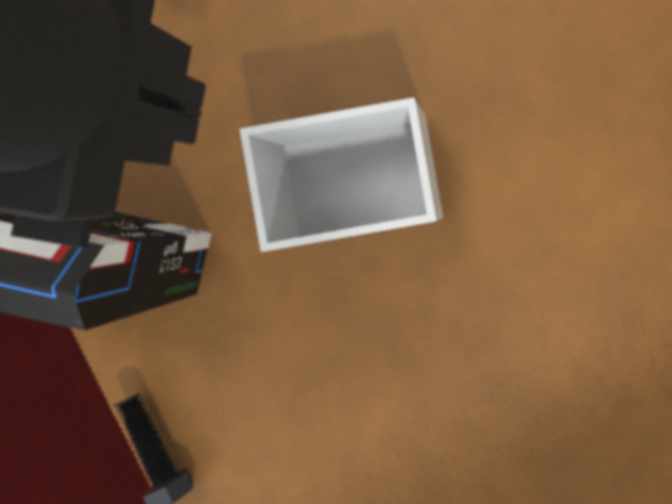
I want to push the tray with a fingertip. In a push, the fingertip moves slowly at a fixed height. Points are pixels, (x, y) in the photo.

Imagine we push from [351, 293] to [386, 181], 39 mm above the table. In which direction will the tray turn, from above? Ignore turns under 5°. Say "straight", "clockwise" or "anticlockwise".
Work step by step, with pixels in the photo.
In the photo, it goes mostly up.
The center of mass is at [352, 177]. Projected to the push's height, it's at [346, 176].
The push's line passes right of the center of mass.
Pushing up, right of the center of mass, turns it counterclockwise.
Answer: anticlockwise
